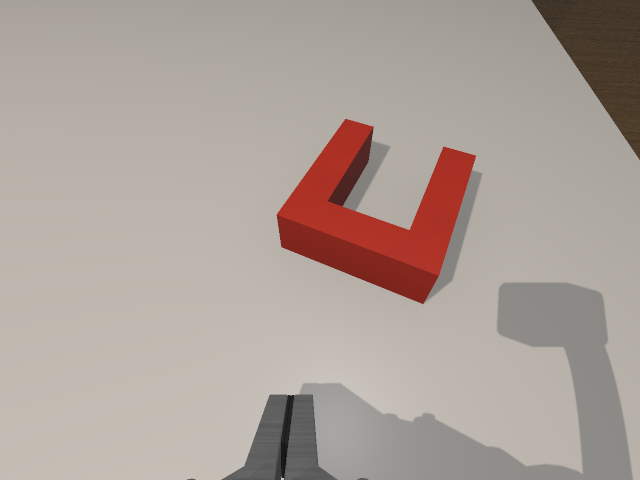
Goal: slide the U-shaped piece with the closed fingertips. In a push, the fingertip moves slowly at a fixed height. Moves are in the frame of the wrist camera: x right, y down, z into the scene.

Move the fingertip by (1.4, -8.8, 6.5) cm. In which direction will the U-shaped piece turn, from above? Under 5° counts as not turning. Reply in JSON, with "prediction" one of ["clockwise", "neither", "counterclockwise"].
{"prediction": "clockwise"}

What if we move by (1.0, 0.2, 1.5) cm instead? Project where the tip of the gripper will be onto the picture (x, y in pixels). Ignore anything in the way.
(318, 398)
